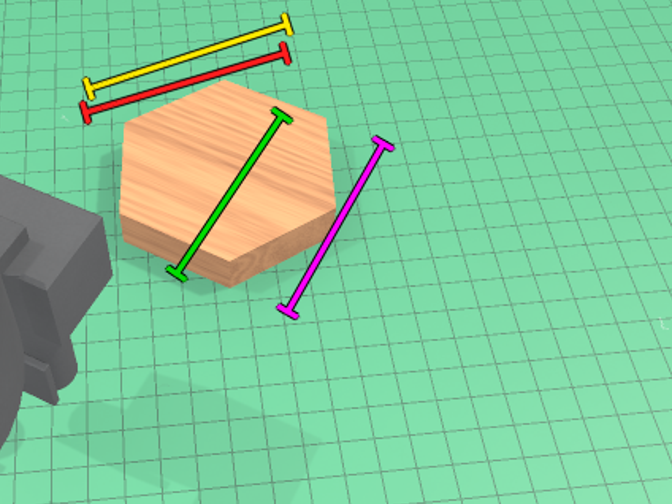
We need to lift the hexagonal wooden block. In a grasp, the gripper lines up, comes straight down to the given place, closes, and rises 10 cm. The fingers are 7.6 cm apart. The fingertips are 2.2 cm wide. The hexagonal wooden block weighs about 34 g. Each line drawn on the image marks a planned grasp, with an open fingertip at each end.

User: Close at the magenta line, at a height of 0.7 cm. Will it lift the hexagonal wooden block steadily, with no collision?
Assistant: No
